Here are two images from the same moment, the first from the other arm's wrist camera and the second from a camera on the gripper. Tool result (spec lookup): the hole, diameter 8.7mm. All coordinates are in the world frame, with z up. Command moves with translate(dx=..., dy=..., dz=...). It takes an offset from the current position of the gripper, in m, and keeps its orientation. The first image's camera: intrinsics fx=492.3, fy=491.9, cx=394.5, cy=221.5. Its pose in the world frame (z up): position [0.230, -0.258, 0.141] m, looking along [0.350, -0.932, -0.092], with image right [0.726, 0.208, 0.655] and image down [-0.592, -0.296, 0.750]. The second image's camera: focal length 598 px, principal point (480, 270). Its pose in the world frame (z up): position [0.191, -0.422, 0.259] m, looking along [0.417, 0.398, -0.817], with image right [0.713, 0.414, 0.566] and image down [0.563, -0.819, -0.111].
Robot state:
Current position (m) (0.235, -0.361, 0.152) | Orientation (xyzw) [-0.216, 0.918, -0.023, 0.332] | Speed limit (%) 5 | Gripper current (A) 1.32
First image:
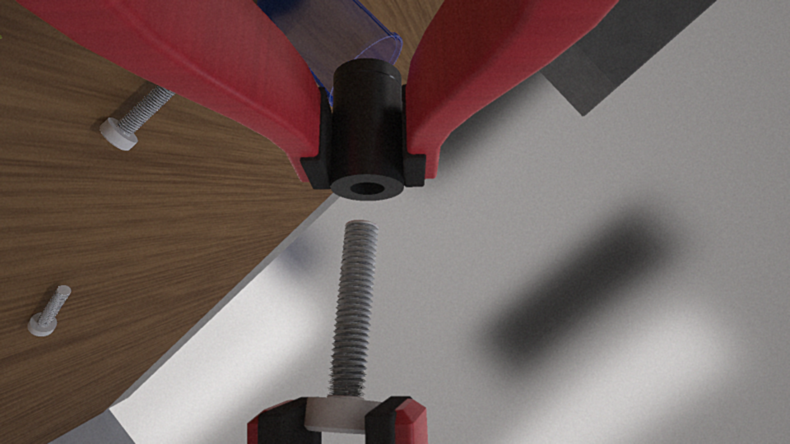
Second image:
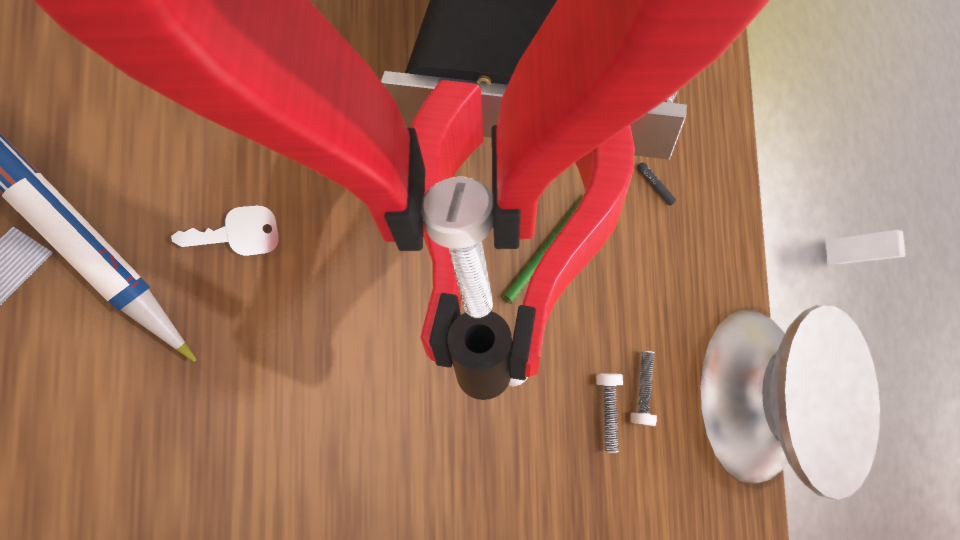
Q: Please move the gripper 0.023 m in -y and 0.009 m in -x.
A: translate(dx=-0.009, dy=-0.023, dz=0.000)
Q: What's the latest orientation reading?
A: [-0.216, 0.918, -0.023, 0.332]
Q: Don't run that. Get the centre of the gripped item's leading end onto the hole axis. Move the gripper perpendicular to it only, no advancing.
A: translate(dx=0.002, dy=-0.005, dz=0.001)
